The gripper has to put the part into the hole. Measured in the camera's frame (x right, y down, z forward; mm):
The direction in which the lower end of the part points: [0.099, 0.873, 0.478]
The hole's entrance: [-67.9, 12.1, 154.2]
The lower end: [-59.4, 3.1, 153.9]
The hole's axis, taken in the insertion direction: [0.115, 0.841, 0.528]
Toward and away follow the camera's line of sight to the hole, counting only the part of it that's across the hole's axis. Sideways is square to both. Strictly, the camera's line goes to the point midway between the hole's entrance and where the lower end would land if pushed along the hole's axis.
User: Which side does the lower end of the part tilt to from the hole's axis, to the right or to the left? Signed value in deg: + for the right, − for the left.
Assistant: -2
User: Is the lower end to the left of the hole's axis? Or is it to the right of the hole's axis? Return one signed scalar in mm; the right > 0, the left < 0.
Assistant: +10
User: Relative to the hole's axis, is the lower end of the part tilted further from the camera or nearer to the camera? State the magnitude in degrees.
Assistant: nearer, 2°
